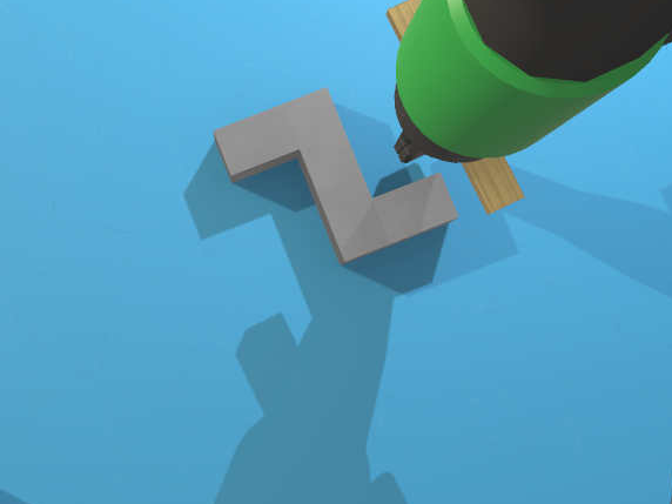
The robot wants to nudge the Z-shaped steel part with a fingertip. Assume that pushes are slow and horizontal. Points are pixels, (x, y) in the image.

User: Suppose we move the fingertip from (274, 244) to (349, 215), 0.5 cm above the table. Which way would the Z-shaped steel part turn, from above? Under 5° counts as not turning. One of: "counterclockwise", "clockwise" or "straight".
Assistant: counterclockwise
